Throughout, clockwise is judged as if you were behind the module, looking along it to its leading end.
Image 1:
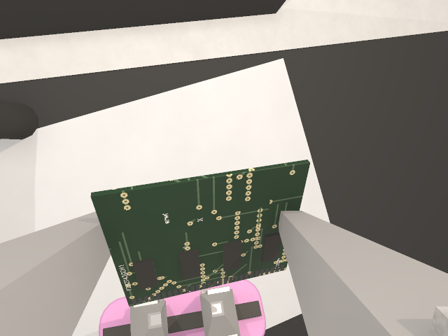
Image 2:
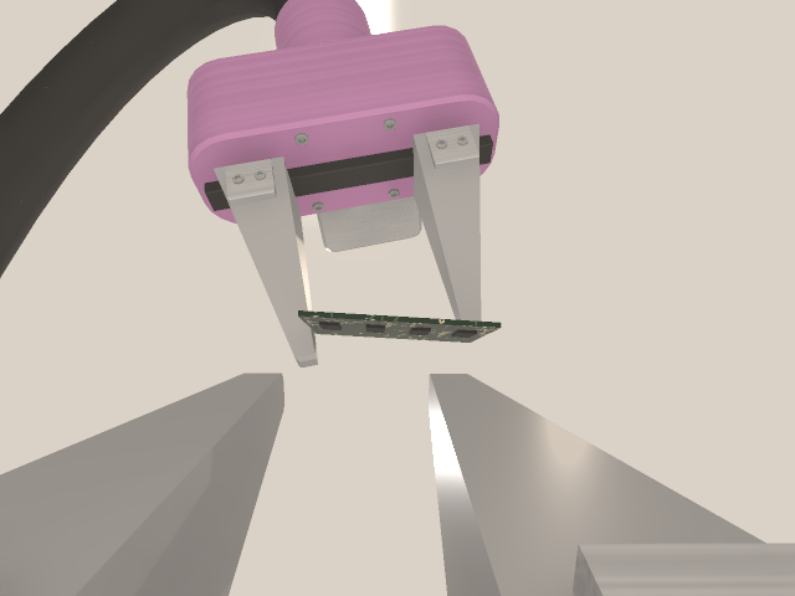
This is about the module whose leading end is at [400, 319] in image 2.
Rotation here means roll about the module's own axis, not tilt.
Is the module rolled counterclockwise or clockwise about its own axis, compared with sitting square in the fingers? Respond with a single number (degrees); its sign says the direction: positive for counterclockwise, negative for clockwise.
14
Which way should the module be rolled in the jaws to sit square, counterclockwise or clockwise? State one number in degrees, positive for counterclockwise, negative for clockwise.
-14
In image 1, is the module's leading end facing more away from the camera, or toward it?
away
